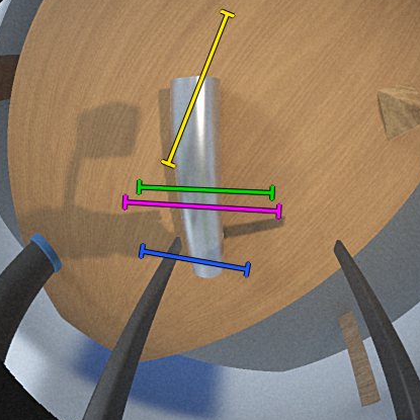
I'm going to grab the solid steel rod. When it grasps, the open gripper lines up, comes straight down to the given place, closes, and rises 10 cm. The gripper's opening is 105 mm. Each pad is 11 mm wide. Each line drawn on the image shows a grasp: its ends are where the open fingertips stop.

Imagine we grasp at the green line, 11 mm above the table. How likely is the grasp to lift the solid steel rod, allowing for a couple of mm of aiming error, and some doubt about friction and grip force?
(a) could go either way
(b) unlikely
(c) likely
c
